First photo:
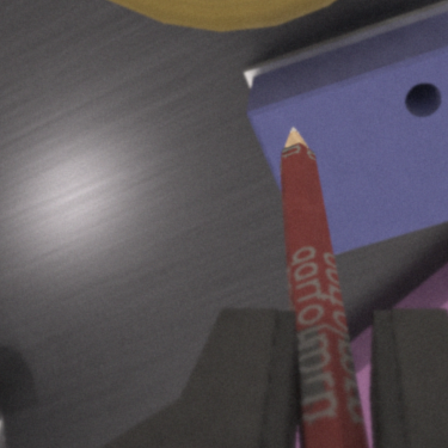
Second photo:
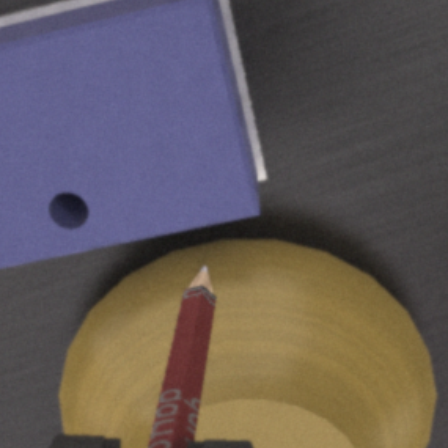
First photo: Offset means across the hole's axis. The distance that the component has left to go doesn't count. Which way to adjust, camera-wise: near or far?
Far.
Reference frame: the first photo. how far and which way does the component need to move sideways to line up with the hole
30.4 mm right
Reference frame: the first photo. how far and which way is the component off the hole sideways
30.4 mm left
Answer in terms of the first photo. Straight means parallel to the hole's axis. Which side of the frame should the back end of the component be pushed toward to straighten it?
Left
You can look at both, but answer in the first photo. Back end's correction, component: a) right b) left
b
